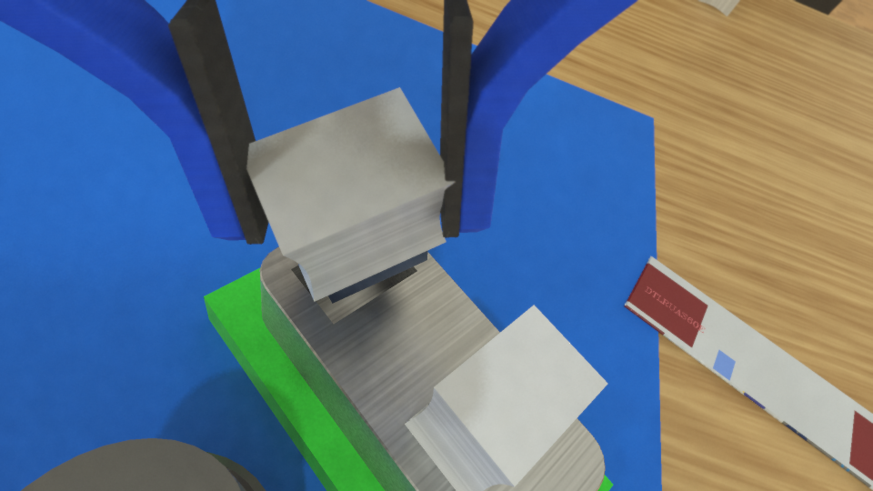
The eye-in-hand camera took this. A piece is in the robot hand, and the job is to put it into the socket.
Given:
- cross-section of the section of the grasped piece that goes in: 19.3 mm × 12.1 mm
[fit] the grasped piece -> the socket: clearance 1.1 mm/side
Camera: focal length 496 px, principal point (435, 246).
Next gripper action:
Swing the piece's tail end 11 deg right and 14 deg away from the camera, pivoting on its tip. Turn it 13 deg counterclockwise, as seen from its tail end. Shift the piece 1.4 mm left and 1.1 mm away from the camera. Then slide it straight in.
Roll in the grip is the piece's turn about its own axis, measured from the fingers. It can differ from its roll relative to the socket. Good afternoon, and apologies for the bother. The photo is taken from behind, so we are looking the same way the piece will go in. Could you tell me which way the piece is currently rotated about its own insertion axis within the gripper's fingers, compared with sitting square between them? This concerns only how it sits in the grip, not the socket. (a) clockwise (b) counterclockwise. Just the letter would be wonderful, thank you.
b
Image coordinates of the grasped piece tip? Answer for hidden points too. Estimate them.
(368, 255)
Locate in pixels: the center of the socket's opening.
(356, 270)
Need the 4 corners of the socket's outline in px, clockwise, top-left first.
(290, 269), (376, 223), (417, 271), (333, 324)
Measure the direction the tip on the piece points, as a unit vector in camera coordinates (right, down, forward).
[-0.04, 0.38, 0.92]
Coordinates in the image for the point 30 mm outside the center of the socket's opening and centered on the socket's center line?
(381, 172)
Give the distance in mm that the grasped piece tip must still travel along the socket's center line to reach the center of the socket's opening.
7.8 mm
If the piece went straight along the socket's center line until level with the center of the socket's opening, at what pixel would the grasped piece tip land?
(362, 276)
